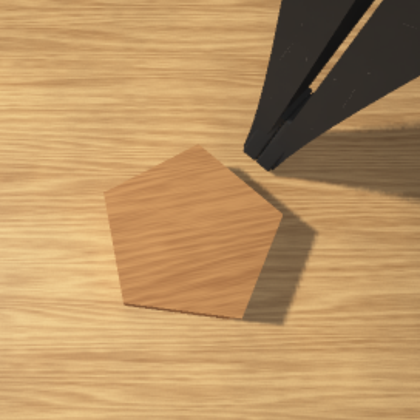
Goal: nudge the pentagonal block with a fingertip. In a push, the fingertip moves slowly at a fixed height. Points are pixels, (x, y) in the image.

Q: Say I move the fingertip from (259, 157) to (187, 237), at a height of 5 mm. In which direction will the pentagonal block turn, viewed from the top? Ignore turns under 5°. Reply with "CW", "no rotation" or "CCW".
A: no rotation
